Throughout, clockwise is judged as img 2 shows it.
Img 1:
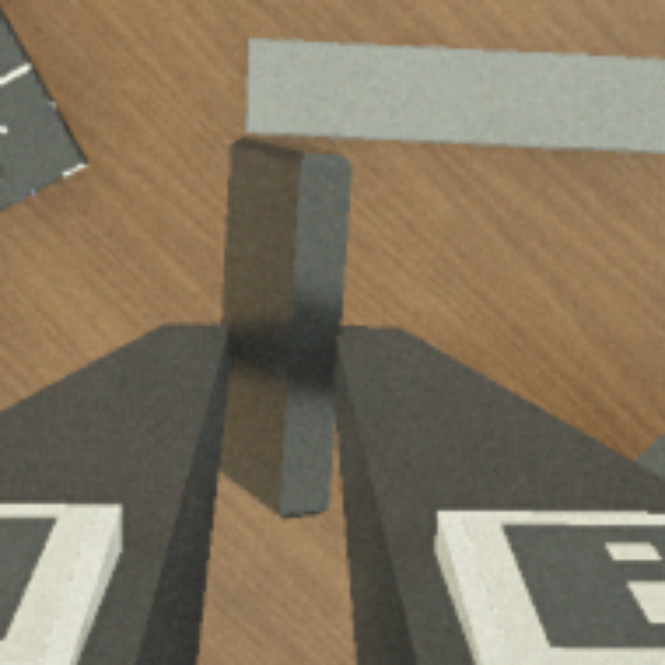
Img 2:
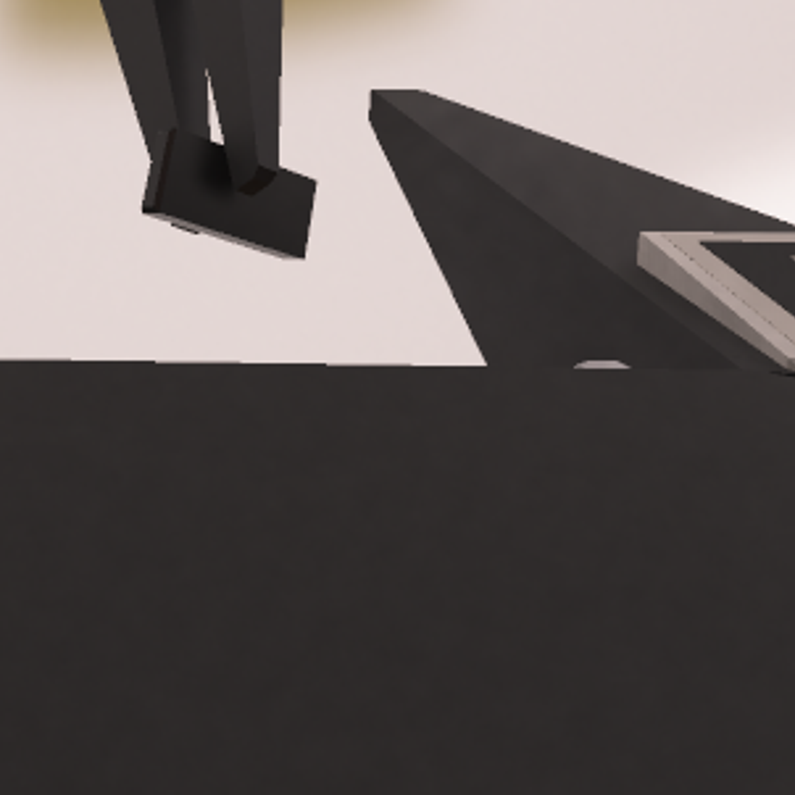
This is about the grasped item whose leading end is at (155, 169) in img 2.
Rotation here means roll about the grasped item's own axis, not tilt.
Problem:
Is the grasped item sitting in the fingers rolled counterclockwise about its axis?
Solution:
No

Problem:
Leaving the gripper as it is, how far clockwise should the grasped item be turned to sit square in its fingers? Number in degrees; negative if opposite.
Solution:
-27.0
